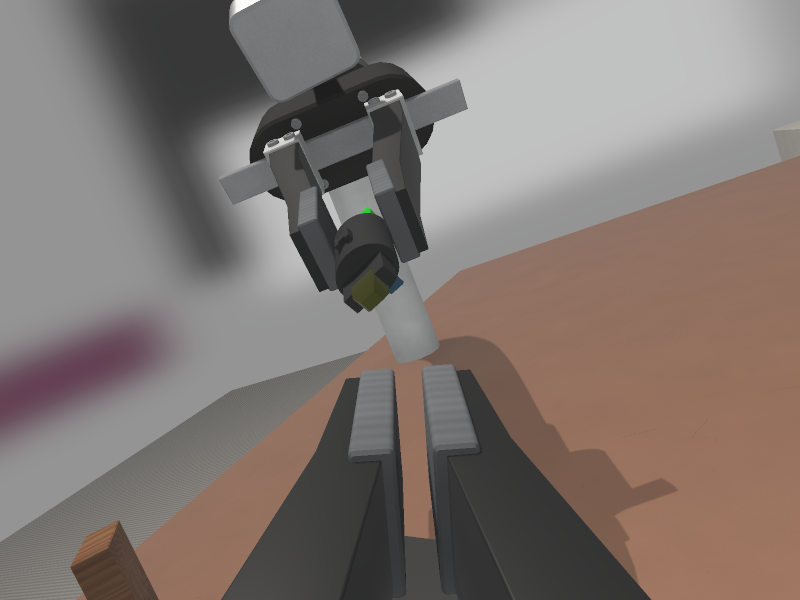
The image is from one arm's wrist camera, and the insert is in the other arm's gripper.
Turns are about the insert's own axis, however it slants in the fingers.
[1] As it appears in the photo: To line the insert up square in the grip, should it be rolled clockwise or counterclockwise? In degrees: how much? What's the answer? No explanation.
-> clockwise, 23 degrees

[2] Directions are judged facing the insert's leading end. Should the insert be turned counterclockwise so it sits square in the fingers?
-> no

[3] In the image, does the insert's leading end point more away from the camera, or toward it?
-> toward

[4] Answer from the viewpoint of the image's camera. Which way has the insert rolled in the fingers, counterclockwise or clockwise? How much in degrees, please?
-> counterclockwise, 23 degrees
